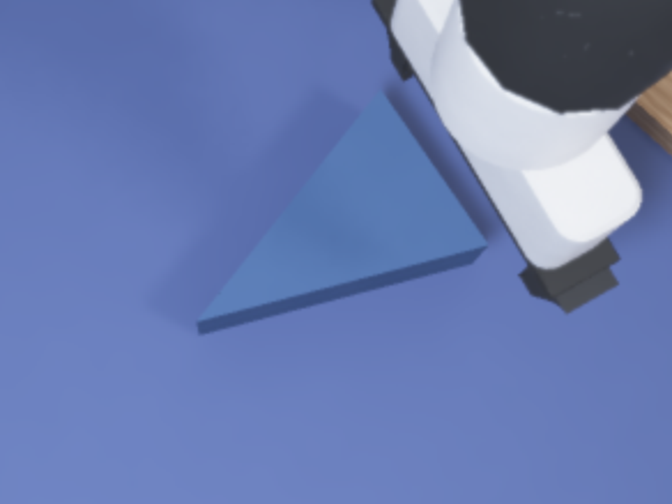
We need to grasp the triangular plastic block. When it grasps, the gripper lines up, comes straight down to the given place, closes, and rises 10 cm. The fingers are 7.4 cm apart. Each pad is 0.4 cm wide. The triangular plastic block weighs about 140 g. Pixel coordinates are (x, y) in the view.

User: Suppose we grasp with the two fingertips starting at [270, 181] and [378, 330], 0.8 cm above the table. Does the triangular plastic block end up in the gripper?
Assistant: Yes
